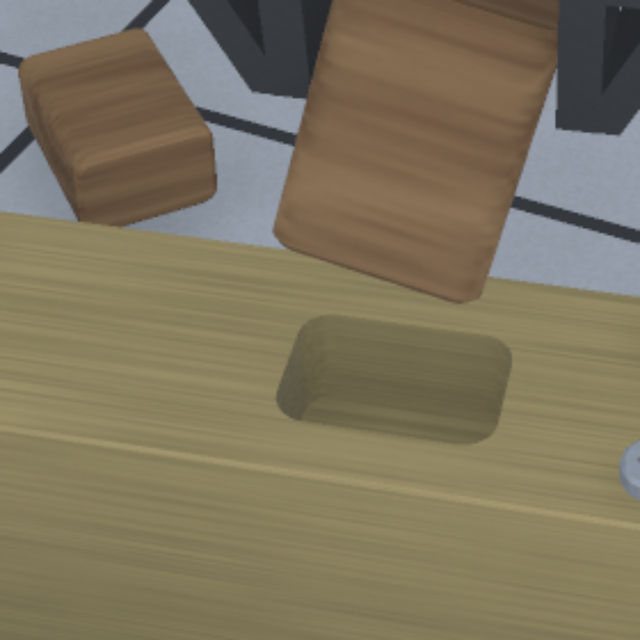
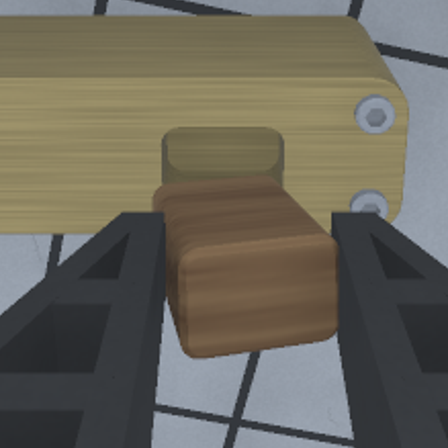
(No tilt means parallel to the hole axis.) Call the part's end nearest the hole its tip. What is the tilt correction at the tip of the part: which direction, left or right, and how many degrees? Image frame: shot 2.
Right, 12°
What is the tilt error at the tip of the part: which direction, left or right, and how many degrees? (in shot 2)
Left, 12°
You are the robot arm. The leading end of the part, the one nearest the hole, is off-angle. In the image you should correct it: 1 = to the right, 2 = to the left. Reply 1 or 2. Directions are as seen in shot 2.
1
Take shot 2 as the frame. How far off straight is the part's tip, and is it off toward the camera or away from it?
14°, away from the camera
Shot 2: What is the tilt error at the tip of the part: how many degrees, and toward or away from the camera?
14° away from the camera
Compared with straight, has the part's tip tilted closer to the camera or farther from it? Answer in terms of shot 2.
Farther from the camera.
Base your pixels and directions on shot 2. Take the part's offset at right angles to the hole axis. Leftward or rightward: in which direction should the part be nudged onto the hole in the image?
Rightward
